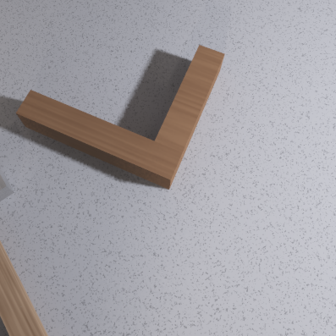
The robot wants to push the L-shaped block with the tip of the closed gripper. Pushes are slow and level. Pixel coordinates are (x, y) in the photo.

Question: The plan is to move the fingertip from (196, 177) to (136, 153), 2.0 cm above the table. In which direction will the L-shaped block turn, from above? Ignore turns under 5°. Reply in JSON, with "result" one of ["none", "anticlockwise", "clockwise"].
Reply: {"result": "clockwise"}
